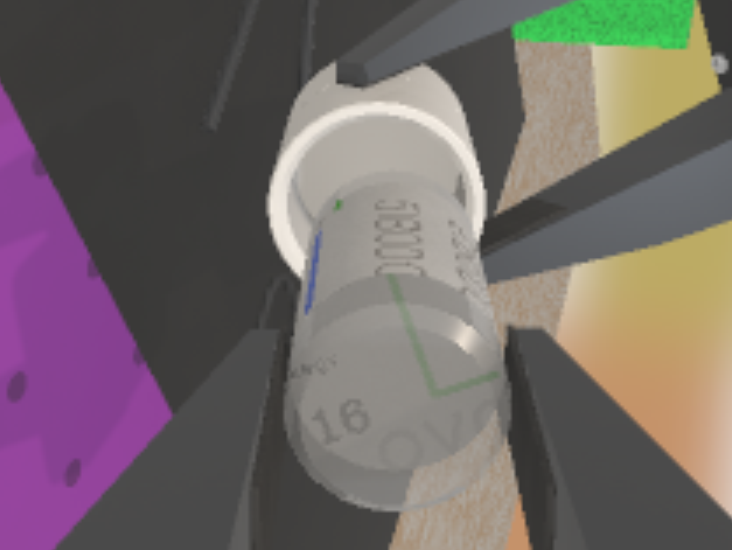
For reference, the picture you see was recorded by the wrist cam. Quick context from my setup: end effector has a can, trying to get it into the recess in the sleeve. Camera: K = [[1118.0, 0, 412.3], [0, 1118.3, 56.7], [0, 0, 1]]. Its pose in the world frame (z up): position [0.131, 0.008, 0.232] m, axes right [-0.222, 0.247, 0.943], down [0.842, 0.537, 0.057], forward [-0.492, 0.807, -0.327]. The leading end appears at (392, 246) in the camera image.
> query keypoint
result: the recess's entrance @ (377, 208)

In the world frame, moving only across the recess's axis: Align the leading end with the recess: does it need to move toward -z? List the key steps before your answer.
Move to the right ≈ -2.5 mm, along [-0.25, 0.26, 0.93]
Move away from the viewer ≈ 1.4 mm, along [0.71, 0.70, -0.01]
z: -2.5 × 0.93 + 1.4 × -0.01 = -2.3 mm
Answer: yes
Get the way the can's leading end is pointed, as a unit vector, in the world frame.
[-0.65, 0.67, -0.36]
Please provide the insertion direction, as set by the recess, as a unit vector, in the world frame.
[-0.66, 0.66, -0.36]
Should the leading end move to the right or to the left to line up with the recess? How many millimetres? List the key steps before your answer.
Leading end at (392, 246), recess at (377, 208)
Gap along the axis ≈ 21.7 mm
Pushed straight in, it lands at (390, 200)
Its miss has a component of 13.7 px to the right
Scale that way ≈ 5.47 px/mm
Offset = 13.7 / 5.47 = 2.5 mm
Answer: left, 2.5 mm
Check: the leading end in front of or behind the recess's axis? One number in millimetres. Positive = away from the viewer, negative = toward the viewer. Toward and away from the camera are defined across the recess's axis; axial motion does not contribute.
-1.4
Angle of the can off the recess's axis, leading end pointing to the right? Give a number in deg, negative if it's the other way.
0
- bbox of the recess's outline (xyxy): [286, 121, 466, 291]
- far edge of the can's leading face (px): (393, 311)
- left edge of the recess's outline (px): (286, 209)
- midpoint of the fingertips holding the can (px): (396, 371)
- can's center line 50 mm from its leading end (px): (397, 402)
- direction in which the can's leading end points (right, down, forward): [-0.03, -0.21, 0.98]
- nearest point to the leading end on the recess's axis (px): (376, 254)
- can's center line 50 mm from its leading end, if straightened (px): (397, 405)
